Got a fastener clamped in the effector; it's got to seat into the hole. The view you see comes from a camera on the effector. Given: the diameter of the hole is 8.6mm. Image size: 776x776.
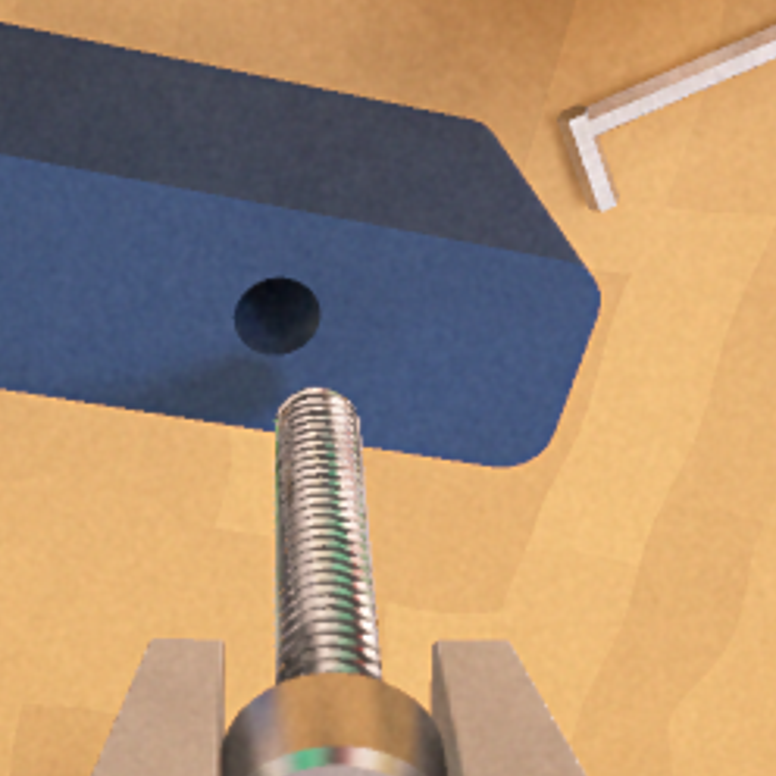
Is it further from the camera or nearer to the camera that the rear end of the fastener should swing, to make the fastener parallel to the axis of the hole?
further

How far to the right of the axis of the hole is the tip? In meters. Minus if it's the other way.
0.0011

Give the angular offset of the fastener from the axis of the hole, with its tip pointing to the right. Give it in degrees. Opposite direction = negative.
6

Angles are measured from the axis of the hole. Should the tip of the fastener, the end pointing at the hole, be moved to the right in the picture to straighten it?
No

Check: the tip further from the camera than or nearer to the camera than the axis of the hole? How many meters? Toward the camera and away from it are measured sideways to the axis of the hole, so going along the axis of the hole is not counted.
0.0063 m further

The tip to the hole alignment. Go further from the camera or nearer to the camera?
nearer

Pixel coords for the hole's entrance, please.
(277,316)

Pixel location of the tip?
(316,421)

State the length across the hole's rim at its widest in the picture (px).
87

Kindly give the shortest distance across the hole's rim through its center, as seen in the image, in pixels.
77

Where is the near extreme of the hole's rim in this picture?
(267,279)

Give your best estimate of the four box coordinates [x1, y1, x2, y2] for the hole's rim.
[234, 277, 320, 355]

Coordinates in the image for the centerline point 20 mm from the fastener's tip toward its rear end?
(322,545)

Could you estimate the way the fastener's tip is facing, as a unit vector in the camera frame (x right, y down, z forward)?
[0.00, -0.44, 0.90]

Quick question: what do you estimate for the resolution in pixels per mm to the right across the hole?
10.2

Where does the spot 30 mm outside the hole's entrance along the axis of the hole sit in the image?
(319,483)

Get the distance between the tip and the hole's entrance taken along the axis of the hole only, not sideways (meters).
0.0105

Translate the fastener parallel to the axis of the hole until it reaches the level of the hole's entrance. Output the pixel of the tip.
(302,368)
